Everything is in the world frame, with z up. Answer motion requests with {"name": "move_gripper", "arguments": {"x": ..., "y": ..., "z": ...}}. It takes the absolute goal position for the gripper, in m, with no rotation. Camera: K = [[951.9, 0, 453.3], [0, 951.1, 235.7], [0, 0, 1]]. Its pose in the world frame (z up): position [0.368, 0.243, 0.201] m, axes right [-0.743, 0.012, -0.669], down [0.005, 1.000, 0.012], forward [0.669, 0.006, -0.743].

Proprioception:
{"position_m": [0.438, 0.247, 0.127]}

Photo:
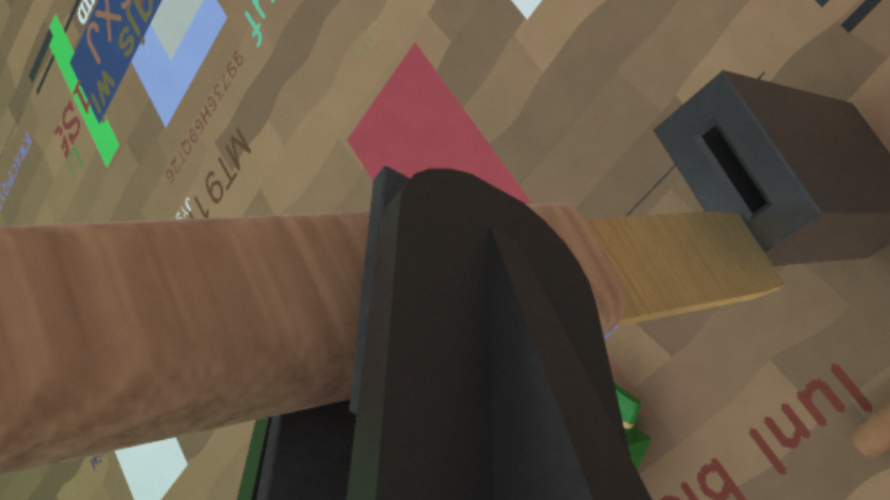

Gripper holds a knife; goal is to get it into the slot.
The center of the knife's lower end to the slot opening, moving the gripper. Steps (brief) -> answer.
Now at [0.438, 0.247, 0.127]
Move by [0.005, -0.013, -0.001]
x: 0.438 + 0.005 = 0.443
y: 0.247 - 0.013 = 0.234
z: 0.127 - 0.001 = 0.126
So: {"name": "move_gripper", "arguments": {"x": 0.443, "y": 0.234, "z": 0.126}}

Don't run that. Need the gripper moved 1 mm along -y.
{"name": "move_gripper", "arguments": {"x": 0.438, "y": 0.246, "z": 0.127}}
